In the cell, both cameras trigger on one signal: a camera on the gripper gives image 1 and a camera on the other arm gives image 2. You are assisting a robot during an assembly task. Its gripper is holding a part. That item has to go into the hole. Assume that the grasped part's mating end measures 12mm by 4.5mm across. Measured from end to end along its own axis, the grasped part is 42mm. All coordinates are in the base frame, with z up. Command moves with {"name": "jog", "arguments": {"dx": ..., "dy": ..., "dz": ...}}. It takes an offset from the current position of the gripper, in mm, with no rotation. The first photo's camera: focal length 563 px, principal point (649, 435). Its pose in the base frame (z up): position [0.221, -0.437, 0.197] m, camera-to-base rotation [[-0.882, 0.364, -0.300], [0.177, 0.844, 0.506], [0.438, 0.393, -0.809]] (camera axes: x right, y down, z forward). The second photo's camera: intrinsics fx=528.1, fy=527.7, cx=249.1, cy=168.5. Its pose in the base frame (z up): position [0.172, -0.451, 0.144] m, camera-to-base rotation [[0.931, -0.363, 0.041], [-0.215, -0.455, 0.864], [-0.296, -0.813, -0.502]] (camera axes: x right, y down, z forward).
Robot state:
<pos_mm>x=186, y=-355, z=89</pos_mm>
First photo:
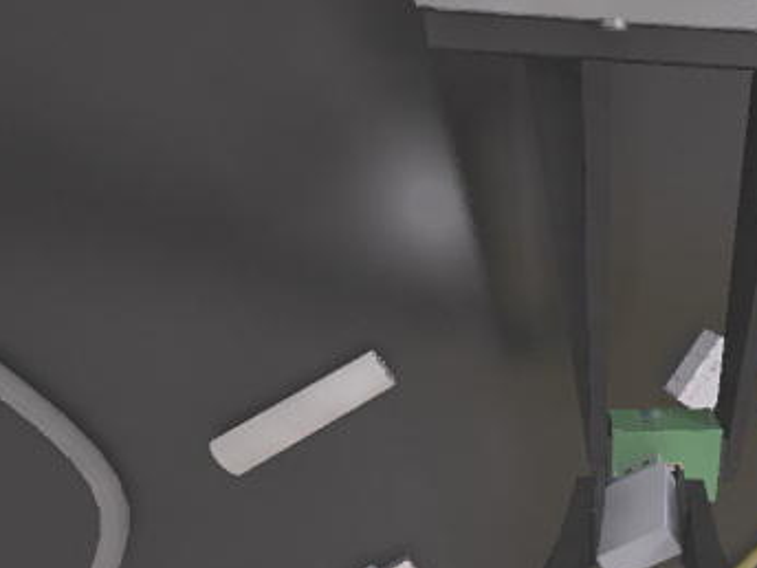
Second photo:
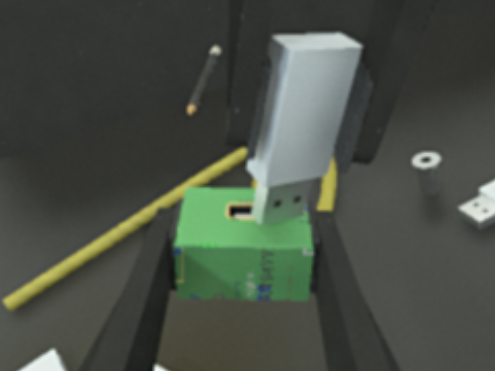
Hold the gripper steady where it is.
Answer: {"name": "jog", "arguments": {"dx": 0, "dy": 0, "dz": 0}}
